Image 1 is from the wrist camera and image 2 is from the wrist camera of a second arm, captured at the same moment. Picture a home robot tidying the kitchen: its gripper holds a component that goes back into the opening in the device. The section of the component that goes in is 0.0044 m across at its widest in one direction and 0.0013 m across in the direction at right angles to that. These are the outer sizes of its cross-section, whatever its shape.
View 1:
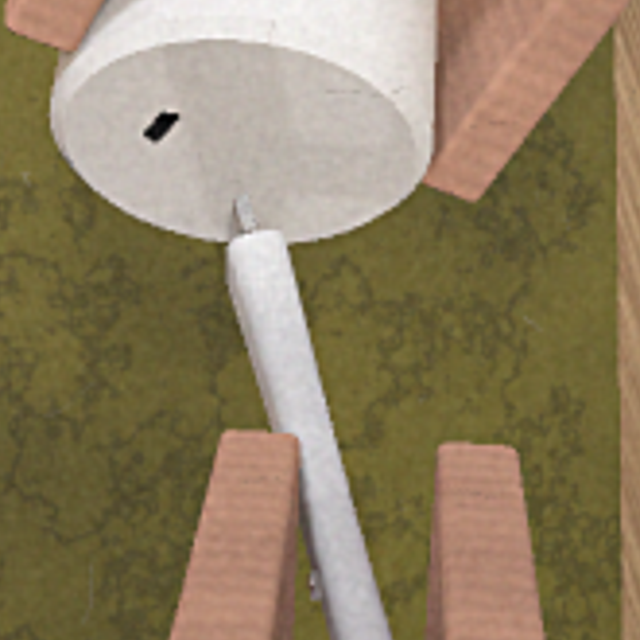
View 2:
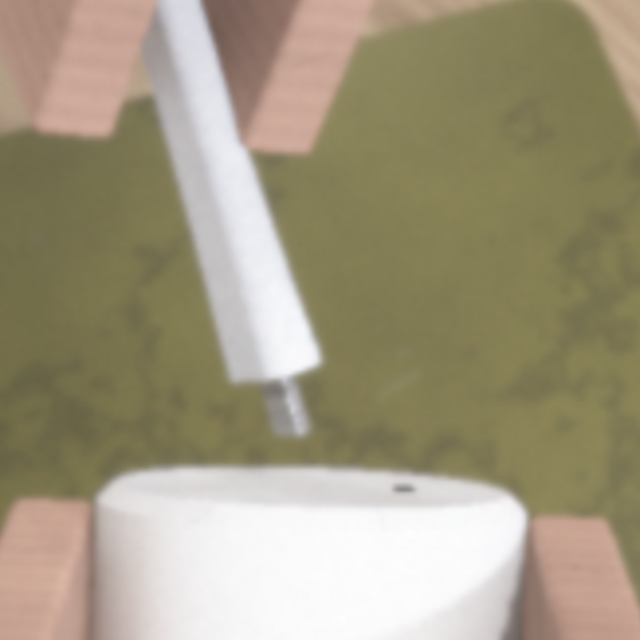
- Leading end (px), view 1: (240, 206)
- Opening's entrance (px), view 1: (160, 126)
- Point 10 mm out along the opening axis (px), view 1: (145, 230)
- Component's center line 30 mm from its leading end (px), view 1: (336, 550)
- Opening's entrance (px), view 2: (404, 488)
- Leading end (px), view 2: (293, 432)
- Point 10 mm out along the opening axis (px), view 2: (408, 357)
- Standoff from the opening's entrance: 3.8 mm
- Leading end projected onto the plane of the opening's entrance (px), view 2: (291, 482)
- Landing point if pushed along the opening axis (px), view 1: (244, 168)
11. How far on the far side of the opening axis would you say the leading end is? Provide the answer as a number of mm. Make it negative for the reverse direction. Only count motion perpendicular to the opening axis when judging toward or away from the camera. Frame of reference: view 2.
1.3
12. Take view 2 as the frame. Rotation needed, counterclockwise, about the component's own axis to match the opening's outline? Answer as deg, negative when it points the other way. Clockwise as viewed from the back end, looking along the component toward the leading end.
-27
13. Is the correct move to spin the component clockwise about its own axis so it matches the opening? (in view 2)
Yes
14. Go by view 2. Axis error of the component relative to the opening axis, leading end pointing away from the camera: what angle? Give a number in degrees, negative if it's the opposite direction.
5
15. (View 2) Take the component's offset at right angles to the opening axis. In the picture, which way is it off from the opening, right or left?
left
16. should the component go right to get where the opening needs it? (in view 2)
yes
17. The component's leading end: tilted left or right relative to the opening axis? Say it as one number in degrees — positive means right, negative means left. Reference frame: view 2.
19
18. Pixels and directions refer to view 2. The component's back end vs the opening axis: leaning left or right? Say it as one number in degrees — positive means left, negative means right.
19
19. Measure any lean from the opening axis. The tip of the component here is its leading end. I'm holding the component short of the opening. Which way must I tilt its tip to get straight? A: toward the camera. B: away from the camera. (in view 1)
B
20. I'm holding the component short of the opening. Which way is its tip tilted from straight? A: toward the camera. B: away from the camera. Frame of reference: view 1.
A
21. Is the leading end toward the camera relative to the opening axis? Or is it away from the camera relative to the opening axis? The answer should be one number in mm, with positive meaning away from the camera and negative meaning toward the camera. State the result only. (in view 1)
4.6
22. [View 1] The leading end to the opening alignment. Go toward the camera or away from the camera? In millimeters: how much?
Toward, 4.6 mm
